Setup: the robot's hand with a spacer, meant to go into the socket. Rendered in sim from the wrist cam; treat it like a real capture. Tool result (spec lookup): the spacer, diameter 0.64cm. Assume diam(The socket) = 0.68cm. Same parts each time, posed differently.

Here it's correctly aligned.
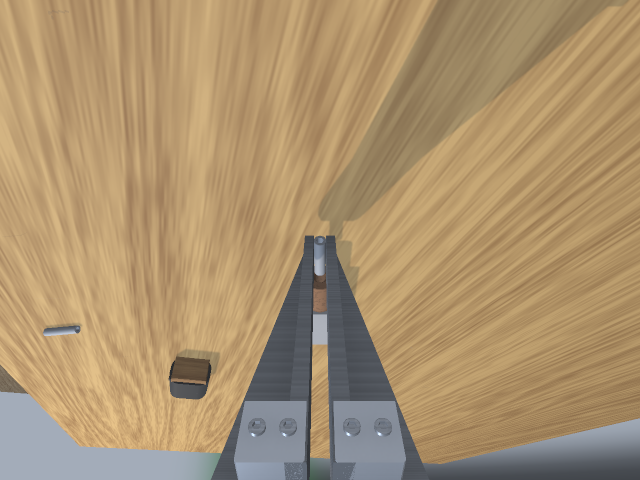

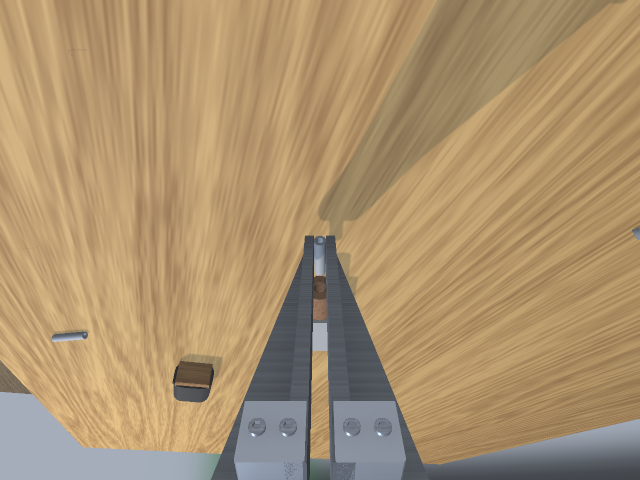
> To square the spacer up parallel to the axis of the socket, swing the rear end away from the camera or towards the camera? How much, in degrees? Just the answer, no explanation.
0 degrees
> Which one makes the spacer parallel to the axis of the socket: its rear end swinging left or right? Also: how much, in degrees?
0 degrees
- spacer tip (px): [320, 270]
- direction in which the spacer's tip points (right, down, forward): [0.00, 0.60, 0.80]

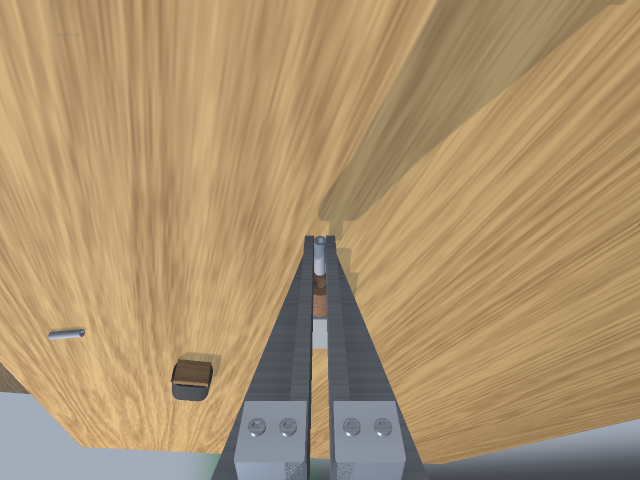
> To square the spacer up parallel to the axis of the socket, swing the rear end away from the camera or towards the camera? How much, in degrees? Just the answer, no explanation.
0 degrees
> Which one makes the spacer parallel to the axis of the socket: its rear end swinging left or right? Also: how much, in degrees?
0 degrees
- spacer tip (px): [319, 270]
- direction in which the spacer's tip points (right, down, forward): [0.00, 0.60, 0.80]

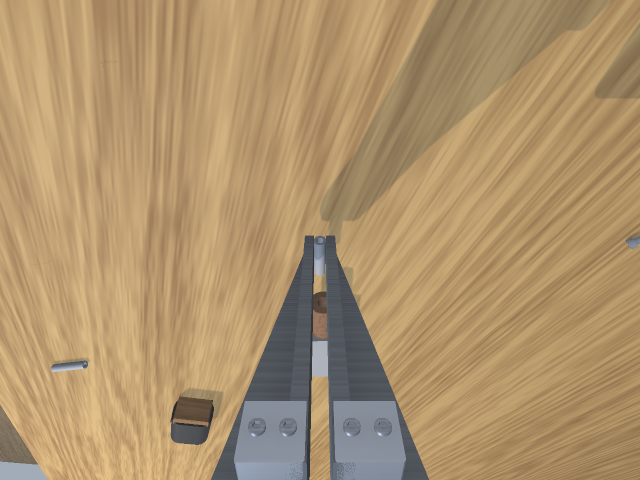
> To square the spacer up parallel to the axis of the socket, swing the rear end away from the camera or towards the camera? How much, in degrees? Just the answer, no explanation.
away, 8 degrees
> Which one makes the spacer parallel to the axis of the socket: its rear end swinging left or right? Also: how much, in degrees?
0 degrees
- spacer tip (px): [319, 270]
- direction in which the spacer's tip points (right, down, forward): [0.00, 0.60, 0.80]

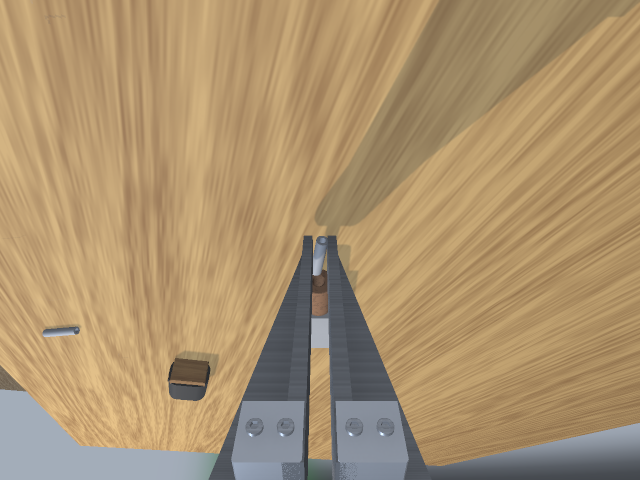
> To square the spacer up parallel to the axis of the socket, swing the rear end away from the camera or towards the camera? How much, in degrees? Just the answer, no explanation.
0 degrees
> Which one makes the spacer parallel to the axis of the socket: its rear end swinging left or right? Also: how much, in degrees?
left, 7 degrees
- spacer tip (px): [316, 270]
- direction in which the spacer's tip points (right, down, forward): [-0.12, 0.59, 0.80]

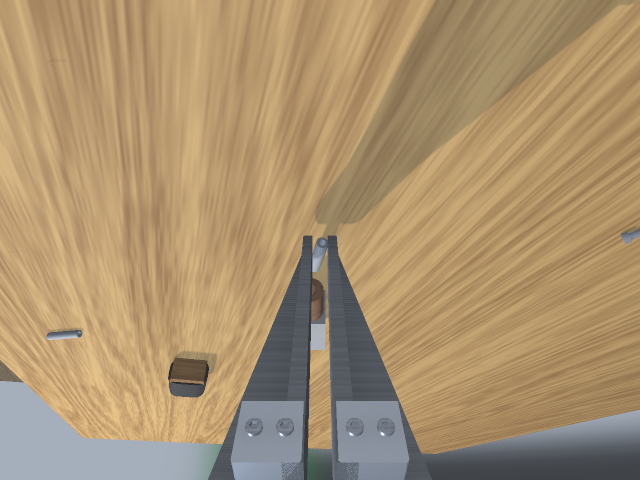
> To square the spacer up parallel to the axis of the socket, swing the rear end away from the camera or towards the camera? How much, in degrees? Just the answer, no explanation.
away, 6 degrees
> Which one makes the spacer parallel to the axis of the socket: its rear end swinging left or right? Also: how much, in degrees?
left, 9 degrees
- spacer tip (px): [314, 267]
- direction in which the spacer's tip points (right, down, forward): [-0.16, 0.49, 0.86]
